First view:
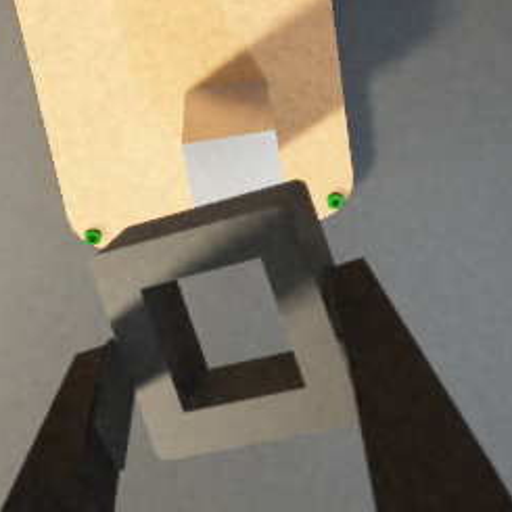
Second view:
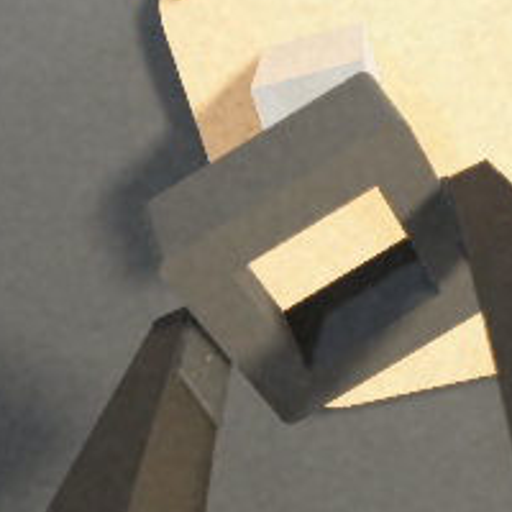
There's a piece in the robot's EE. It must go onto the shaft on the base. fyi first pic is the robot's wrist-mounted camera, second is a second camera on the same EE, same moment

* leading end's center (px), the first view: [243, 299]
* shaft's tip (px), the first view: [235, 178]
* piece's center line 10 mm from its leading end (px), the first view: [228, 325]
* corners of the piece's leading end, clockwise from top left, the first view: [120, 227], [304, 176], [374, 375], [186, 414]
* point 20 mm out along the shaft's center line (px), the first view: [238, 228]
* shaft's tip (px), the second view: [322, 128]
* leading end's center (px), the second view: [312, 225]
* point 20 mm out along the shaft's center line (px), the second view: [318, 168]
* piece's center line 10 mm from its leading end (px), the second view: [332, 265]
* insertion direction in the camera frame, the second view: [0.03, -0.39, 0.92]
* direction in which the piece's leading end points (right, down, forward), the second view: [-0.28, -0.52, 0.80]
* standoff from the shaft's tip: 42.3 mm
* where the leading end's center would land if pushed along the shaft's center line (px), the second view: [322, 128]
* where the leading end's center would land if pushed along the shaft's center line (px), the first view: [235, 178]
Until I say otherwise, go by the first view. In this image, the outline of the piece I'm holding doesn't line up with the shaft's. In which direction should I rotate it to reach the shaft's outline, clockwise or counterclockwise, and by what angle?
Clockwise, 13°.
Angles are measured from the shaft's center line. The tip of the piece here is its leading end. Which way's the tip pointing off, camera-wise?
Away from the camera.
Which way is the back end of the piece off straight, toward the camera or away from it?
Toward the camera, by 13°.
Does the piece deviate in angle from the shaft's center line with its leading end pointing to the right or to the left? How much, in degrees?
16° right
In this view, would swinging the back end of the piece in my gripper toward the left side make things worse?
Yes
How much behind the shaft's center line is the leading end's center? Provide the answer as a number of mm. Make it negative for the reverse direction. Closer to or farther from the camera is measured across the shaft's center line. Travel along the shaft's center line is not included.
-0.1
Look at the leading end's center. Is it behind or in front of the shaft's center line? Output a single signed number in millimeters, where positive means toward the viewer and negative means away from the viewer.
+0.1
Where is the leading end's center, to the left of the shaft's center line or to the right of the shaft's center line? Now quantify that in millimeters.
0.0 mm
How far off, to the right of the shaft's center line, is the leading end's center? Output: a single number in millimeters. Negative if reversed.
0.0
